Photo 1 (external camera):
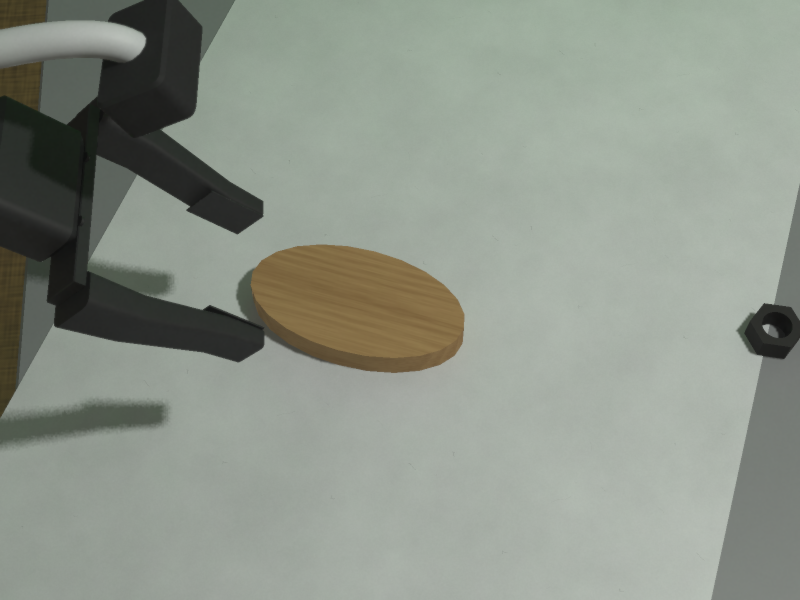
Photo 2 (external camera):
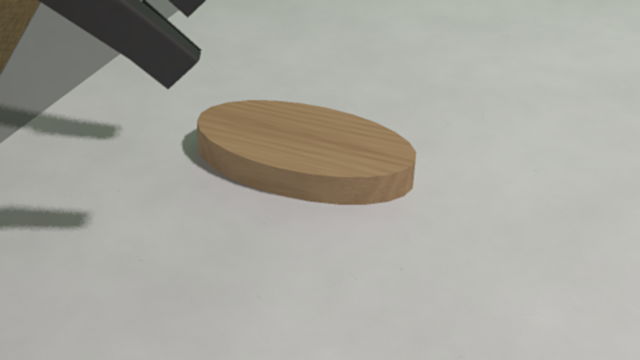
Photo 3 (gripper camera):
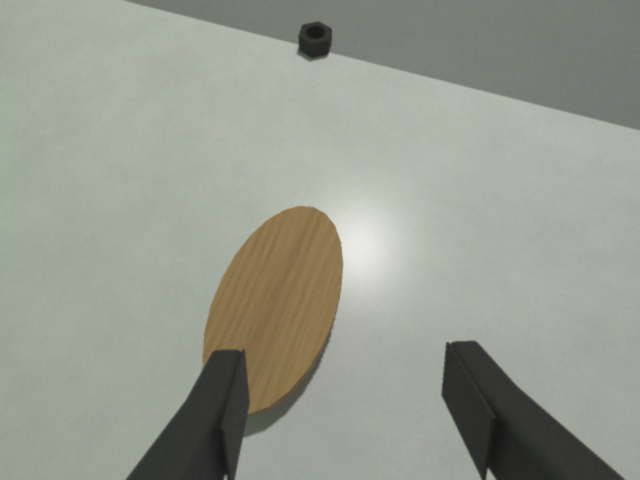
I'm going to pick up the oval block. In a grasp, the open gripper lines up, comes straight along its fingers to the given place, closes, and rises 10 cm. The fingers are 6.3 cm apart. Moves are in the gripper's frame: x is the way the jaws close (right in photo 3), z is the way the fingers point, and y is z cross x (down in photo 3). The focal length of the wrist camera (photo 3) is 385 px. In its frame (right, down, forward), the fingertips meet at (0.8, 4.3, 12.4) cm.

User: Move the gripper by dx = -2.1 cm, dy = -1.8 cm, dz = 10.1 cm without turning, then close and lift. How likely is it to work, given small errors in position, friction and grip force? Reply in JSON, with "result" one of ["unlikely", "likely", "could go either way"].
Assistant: {"result": "unlikely"}

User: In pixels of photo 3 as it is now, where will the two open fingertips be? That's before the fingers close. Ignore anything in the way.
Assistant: (233, 232) and (346, 229)

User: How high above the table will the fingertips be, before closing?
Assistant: 3.0 cm

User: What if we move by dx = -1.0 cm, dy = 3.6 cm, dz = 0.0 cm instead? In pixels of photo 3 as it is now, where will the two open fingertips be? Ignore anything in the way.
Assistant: (226, 465) and (406, 457)

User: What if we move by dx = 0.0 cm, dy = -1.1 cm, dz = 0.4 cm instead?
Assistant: (246, 339) and (442, 332)

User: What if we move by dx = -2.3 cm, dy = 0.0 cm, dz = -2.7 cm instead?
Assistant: (141, 448) and (390, 438)

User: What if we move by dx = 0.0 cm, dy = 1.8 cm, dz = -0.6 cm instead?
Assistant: (249, 437) and (445, 429)

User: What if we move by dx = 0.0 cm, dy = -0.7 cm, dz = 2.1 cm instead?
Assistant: (254, 324) and (425, 318)

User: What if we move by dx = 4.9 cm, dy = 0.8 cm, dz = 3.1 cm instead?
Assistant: (382, 338) and (535, 333)

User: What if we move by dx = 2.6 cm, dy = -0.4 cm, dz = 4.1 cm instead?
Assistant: (323, 301) and (472, 296)

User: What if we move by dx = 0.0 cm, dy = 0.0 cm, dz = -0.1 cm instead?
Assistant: (247, 378) and (444, 370)
